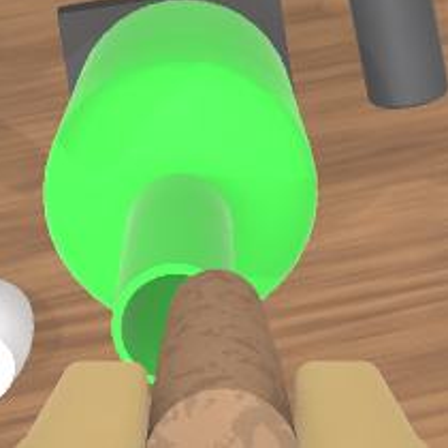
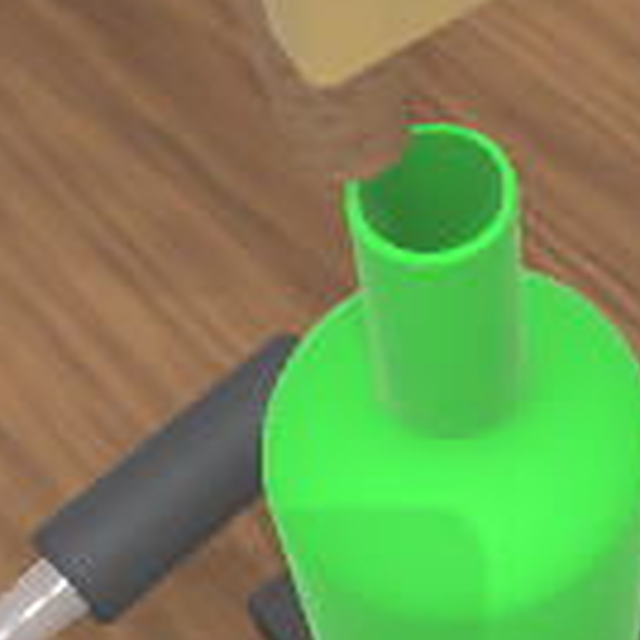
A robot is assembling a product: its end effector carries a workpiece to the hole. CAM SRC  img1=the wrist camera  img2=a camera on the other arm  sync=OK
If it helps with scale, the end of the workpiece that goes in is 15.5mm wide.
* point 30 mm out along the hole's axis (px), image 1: (170, 439)
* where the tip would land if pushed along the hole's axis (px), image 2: (359, 177)
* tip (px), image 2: (351, 129)
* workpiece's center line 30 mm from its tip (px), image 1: (220, 421)
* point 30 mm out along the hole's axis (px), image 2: (410, 10)
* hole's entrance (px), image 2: (431, 190)
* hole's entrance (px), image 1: (175, 327)
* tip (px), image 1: (216, 316)
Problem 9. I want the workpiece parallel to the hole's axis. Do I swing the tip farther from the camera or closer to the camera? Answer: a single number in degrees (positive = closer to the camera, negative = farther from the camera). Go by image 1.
3
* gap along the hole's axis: 9 mm
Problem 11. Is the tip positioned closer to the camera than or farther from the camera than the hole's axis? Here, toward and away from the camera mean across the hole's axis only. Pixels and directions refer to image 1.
closer
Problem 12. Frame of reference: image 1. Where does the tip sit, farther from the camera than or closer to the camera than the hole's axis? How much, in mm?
closer, 6 mm
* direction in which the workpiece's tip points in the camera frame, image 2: [0.01, 0.60, 0.80]
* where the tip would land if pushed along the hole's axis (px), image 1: (215, 289)
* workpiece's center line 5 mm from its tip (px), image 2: (344, 101)
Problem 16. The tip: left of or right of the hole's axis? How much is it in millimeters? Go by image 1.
right, 6 mm
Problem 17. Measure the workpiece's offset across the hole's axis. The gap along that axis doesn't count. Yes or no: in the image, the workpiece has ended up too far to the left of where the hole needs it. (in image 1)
No
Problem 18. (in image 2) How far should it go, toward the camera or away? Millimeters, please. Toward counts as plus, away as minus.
+3 mm
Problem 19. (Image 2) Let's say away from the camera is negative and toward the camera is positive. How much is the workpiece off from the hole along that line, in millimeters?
-3 mm
